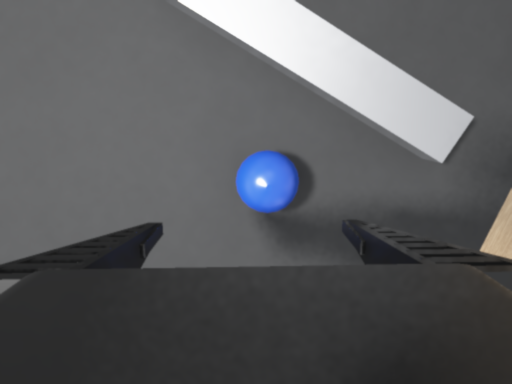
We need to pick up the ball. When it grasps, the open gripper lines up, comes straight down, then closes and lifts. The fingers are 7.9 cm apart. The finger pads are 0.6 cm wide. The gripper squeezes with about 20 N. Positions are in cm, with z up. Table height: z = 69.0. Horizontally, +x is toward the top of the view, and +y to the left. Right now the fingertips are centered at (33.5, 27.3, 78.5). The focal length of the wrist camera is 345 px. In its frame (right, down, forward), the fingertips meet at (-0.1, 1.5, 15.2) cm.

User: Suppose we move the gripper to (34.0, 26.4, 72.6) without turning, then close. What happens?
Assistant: It slips out of the fingers as they lift.
